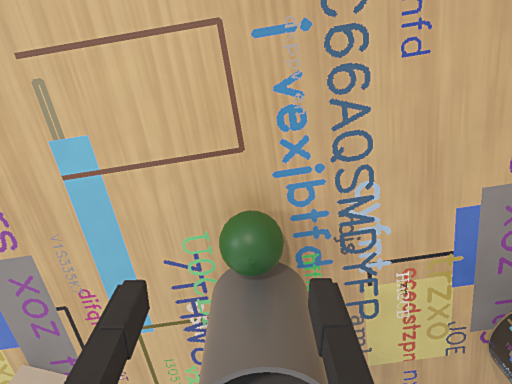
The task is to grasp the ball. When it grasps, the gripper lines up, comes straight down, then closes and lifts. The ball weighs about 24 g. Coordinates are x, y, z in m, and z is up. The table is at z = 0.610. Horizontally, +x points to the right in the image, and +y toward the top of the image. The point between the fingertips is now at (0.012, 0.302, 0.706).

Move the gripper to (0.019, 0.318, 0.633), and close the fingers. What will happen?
The fingers miss it, and close on air.

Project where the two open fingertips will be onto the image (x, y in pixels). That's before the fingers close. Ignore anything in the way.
(187, 198) and (303, 197)
